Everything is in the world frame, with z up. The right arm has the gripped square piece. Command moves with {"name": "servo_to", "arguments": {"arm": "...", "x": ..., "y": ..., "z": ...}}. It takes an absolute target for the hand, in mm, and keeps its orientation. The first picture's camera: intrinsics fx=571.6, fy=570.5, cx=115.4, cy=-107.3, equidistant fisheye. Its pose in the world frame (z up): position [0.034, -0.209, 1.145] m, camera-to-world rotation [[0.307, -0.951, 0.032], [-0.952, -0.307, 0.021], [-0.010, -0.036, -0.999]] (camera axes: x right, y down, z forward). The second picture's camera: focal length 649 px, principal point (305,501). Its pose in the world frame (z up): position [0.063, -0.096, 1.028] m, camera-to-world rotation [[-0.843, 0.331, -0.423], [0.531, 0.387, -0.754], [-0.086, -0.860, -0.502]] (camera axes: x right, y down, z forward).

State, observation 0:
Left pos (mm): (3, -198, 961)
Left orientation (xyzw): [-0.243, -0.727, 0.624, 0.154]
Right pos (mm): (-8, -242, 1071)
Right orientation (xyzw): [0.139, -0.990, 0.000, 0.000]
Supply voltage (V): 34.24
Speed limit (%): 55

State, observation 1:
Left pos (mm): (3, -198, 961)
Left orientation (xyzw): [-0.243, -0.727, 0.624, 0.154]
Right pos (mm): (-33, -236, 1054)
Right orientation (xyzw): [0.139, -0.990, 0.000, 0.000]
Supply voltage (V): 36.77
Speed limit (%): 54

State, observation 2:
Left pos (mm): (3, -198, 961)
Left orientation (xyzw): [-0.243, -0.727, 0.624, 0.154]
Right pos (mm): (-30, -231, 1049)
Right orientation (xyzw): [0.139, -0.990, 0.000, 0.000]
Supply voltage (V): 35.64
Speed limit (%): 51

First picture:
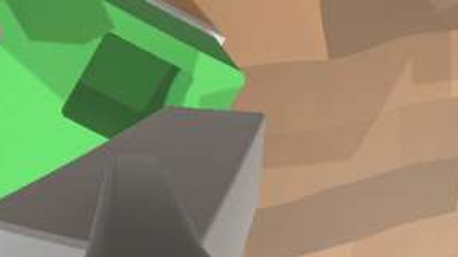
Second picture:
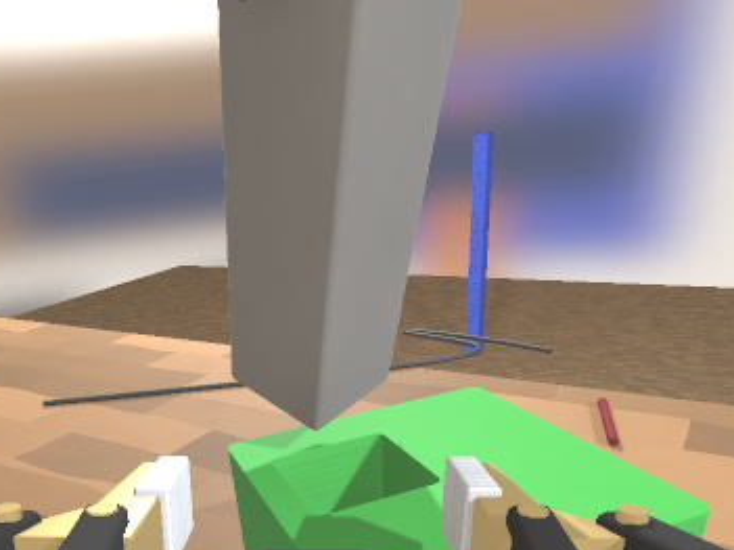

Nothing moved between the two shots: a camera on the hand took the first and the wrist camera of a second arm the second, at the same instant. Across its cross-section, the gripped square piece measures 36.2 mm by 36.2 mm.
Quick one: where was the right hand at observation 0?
(-8, -242, 1071)
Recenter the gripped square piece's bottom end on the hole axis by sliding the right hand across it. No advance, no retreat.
{"name": "servo_to", "arguments": {"arm": "right", "x": -21, "y": -198, "z": 1049}}
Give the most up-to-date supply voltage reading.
35.64 V
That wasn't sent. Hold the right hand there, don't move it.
{"name": "servo_to", "arguments": {"arm": "right", "x": -30, "y": -231, "z": 1049}}
